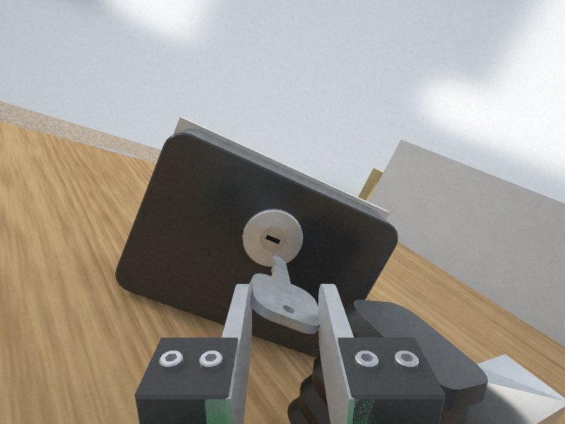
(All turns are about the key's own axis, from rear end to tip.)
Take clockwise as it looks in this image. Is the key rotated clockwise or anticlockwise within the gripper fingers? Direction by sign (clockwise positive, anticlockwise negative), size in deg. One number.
25.1

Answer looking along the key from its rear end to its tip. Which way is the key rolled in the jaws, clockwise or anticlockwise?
Clockwise
